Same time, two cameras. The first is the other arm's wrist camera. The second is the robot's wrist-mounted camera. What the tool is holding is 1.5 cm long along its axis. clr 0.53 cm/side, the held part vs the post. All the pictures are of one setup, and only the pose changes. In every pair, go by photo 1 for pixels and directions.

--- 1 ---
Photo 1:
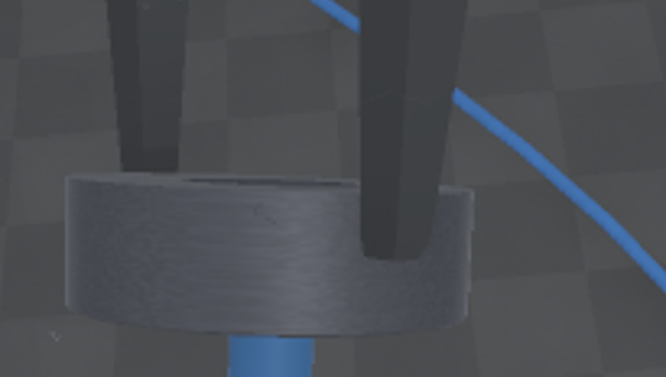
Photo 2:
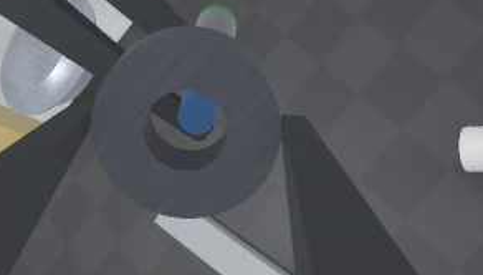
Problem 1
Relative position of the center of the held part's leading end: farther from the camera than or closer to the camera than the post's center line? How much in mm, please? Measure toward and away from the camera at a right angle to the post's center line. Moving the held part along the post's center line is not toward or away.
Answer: Closer, 2.2 mm
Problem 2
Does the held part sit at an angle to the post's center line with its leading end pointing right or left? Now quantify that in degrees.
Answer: 0°
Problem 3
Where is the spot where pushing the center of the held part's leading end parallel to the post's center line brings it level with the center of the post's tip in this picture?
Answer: [267, 323]
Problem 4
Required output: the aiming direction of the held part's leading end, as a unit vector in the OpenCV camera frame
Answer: [-0.04, 0.98, 0.19]

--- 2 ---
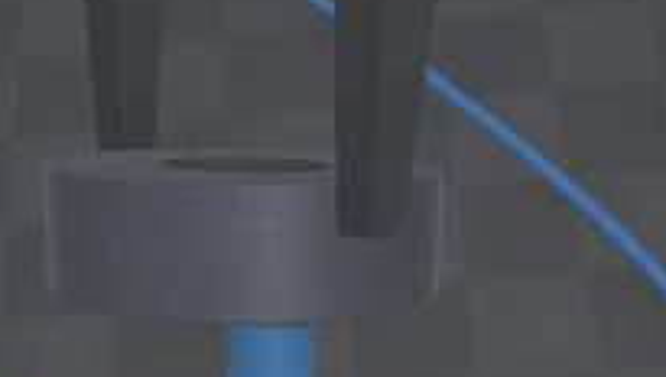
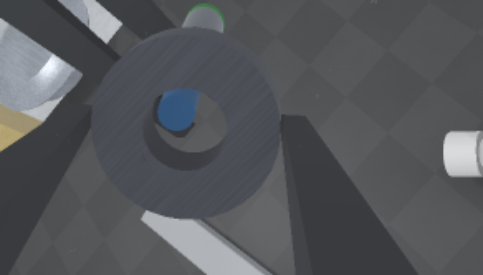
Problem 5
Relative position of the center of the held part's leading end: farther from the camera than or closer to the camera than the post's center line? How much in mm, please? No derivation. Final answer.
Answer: Farther, 3.3 mm
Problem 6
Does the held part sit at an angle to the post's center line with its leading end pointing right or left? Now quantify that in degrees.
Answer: Right, 1°
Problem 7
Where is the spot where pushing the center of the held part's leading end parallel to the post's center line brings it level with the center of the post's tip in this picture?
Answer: [244, 317]
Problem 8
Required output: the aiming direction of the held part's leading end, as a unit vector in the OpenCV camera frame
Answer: [-0.02, 0.97, 0.25]
